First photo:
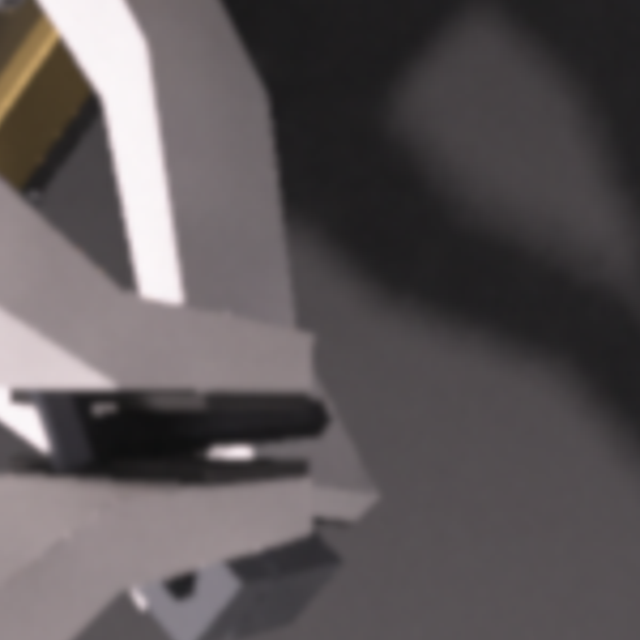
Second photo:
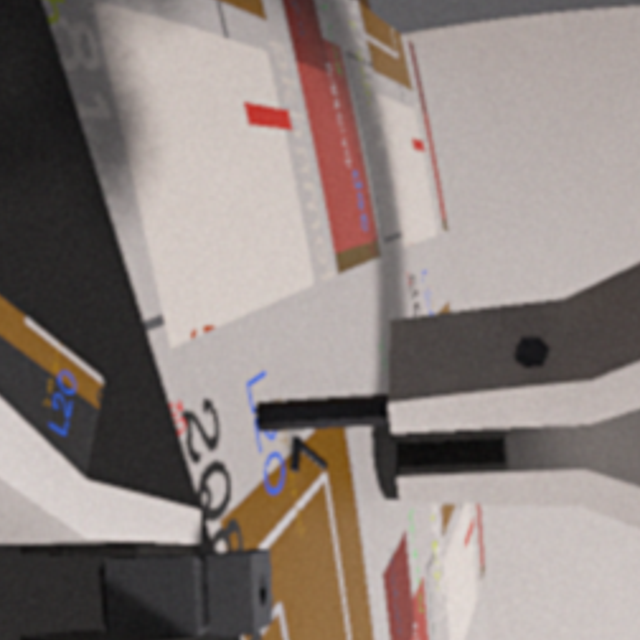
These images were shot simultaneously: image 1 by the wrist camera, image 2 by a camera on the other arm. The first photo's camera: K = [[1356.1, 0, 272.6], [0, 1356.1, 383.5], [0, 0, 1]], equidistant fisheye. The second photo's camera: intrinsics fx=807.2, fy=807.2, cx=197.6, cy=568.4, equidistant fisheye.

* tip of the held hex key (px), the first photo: (314, 417)
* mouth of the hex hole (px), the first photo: (179, 580)
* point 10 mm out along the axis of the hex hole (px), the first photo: (122, 590)
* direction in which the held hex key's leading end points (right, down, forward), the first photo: [0.52, -0.03, 0.86]
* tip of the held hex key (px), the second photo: (257, 417)
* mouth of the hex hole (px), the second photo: (262, 590)
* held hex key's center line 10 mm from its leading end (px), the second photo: (325, 412)
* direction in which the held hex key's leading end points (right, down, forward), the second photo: [-0.96, 0.02, 0.27]
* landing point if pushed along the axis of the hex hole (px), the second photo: (255, 417)
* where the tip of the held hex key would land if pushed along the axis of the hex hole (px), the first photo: (315, 417)
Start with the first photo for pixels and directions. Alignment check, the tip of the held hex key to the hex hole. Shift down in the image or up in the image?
down
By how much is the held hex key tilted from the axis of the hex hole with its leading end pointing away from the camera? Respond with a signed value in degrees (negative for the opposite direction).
+1
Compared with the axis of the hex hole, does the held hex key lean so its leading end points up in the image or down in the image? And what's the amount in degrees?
2° up
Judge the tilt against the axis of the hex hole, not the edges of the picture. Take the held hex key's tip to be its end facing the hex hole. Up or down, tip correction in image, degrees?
Down 2°
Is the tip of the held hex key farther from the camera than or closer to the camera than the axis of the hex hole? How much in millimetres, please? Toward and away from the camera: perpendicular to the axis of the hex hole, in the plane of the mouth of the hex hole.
20.0 mm closer
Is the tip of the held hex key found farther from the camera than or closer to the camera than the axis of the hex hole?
closer
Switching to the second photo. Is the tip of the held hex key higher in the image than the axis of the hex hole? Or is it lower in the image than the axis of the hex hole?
higher
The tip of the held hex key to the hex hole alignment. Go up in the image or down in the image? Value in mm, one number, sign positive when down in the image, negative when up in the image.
+25.3
